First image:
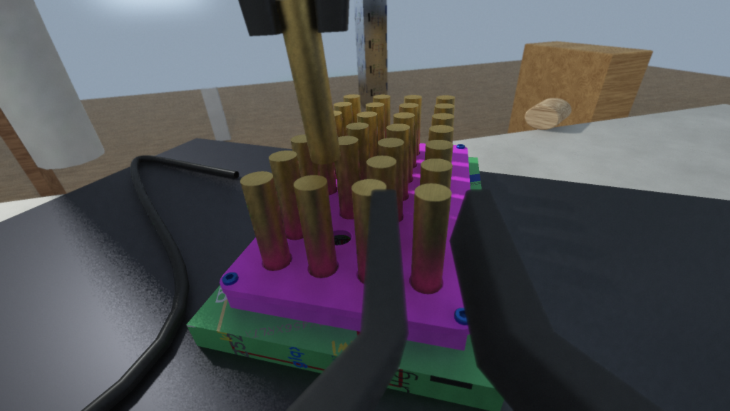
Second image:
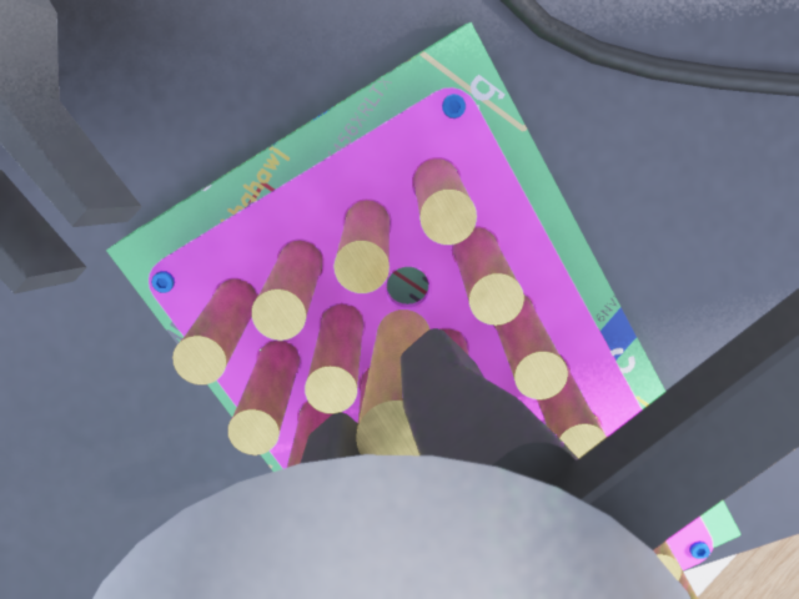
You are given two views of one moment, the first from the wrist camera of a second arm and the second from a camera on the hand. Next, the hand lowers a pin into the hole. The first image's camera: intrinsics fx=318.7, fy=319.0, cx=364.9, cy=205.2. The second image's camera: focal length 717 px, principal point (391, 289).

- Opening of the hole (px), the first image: (338, 236)
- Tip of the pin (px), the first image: (325, 156)
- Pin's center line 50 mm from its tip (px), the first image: (300, 22)
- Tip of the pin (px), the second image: (403, 335)
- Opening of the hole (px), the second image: (407, 288)
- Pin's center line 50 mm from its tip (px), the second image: (398, 420)
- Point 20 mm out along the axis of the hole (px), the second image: (409, 311)
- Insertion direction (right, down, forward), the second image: [0.00, -0.32, 0.95]
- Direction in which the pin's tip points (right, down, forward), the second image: [0.04, -0.22, 0.97]
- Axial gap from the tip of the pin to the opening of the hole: 45.6 mm
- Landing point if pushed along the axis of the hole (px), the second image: (401, 275)
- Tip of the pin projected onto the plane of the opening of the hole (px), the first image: (335, 241)
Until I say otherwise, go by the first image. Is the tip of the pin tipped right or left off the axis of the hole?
Right
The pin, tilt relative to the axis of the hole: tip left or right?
Right
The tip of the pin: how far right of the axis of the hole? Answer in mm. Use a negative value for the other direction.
-1.8
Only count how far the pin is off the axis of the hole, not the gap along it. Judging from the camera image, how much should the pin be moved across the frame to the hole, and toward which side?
1.8 mm toward the right
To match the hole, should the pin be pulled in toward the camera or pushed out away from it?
Pushed out
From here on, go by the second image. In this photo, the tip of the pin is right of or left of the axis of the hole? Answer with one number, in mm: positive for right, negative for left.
-1.8
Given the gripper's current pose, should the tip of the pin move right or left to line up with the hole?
Right
